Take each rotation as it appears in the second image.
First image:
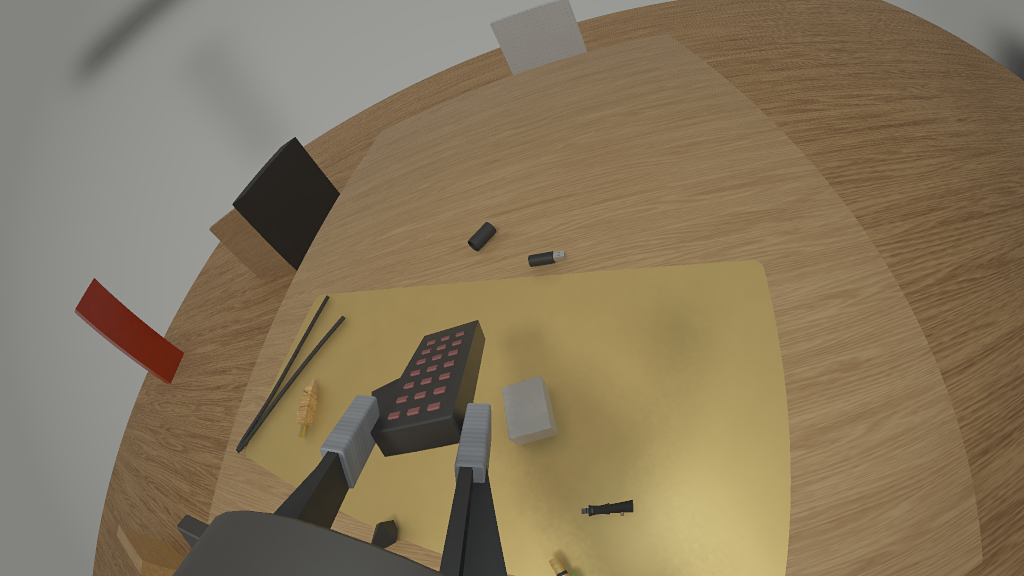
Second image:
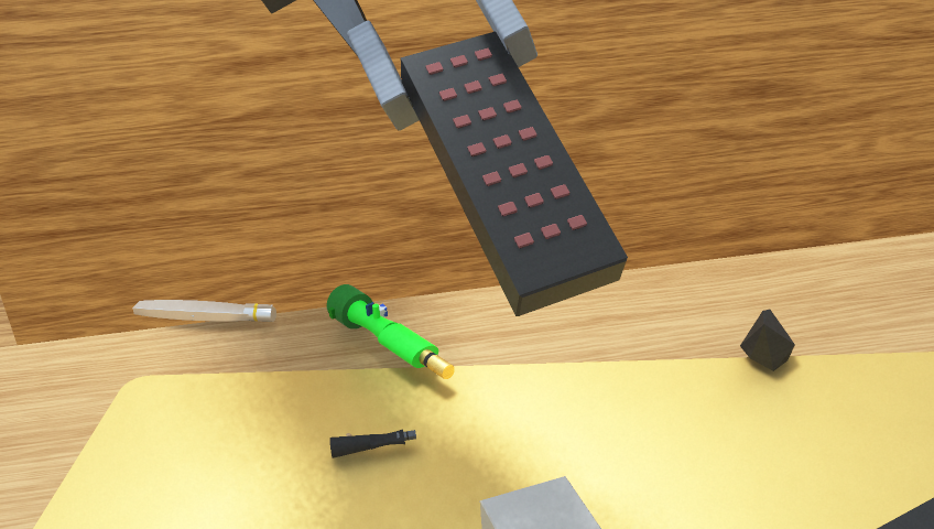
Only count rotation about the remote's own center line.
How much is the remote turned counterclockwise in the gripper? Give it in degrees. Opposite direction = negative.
-19
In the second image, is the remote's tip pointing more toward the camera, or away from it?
Toward
